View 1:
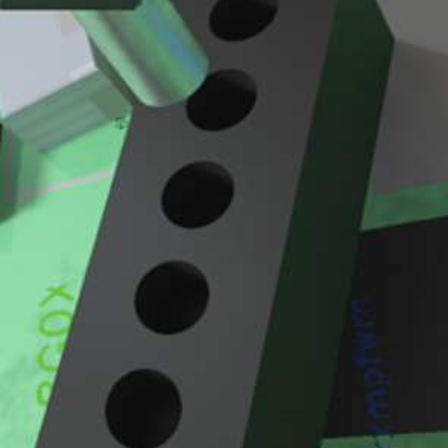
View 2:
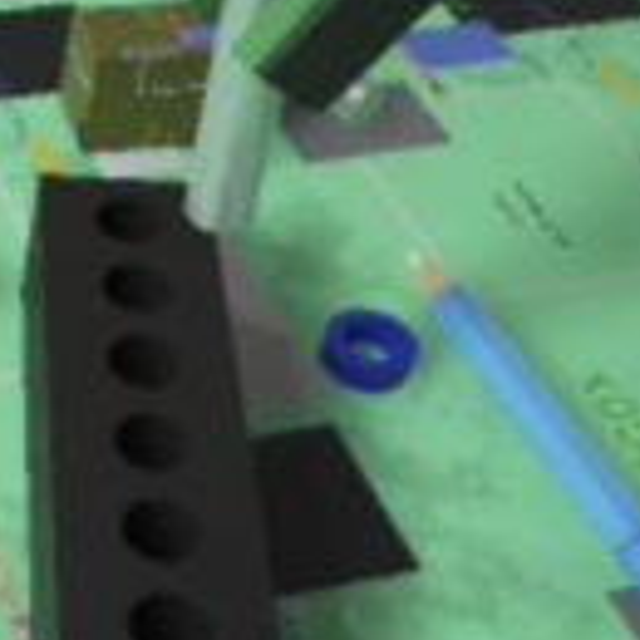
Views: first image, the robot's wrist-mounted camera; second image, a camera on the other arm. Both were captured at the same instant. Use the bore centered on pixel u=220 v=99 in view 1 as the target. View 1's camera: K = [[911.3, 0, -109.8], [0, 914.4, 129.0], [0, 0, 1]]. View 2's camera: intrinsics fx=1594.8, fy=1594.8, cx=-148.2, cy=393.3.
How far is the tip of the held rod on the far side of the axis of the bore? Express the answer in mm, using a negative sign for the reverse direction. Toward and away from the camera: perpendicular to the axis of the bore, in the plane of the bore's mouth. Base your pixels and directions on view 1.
-16.0

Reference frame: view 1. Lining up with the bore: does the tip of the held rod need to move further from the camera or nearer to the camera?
Further
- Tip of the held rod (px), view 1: x=170, y=74
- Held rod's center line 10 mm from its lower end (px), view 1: x=141, y=35
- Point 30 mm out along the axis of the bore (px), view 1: x=150, y=8
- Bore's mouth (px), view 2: x=136, y=287
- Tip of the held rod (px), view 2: x=220, y=211
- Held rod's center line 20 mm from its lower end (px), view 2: x=240, y=111
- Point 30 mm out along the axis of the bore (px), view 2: x=163, y=164
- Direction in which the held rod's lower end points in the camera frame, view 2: [-0.01, 0.73, 0.68]
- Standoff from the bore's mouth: 31.9 mm
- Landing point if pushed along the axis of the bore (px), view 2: x=185, y=343
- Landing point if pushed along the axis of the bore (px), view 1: x=247, y=169
